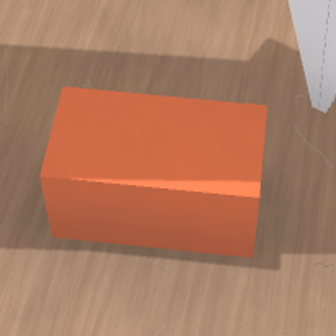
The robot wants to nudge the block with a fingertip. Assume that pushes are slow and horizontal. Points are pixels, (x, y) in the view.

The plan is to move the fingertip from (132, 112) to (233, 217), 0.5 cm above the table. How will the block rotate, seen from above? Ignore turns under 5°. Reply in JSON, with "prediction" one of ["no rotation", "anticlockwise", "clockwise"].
{"prediction": "clockwise"}
